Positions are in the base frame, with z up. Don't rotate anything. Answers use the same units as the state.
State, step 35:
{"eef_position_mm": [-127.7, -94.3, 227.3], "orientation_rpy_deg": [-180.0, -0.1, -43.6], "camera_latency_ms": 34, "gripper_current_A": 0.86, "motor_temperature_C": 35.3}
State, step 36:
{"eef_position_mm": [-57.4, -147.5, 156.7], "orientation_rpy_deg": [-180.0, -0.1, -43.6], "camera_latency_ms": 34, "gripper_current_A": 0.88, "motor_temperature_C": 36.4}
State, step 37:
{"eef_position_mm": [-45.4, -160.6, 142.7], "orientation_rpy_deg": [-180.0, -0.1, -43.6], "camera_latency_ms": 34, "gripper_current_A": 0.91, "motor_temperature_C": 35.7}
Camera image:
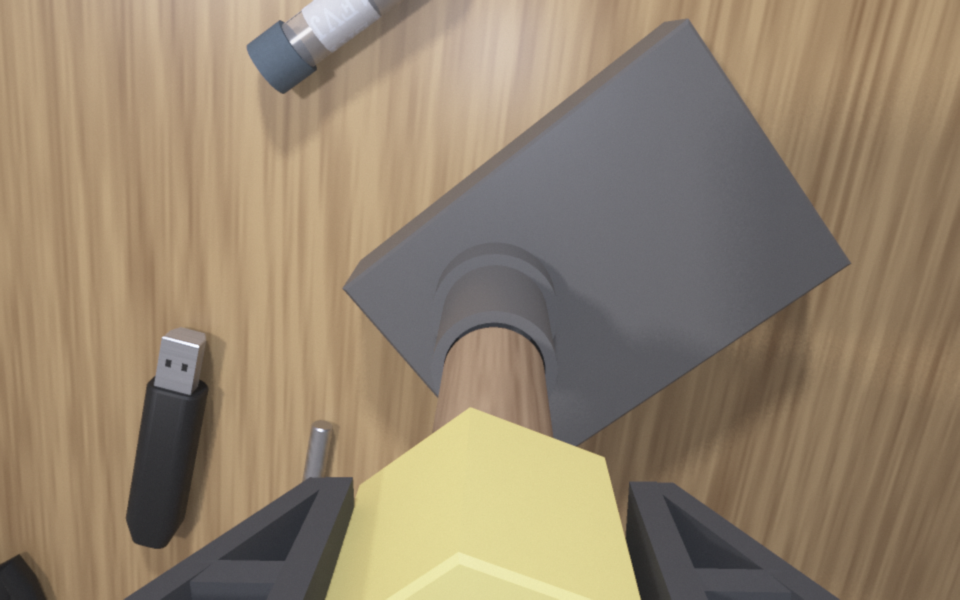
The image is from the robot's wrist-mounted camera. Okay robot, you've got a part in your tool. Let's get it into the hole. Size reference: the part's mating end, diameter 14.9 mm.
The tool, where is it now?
[-45.4, -160.6, 142.7]

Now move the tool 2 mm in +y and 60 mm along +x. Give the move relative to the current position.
[60.0, 2.0, 0.0]

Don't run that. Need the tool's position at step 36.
[-57.4, -147.5, 156.7]
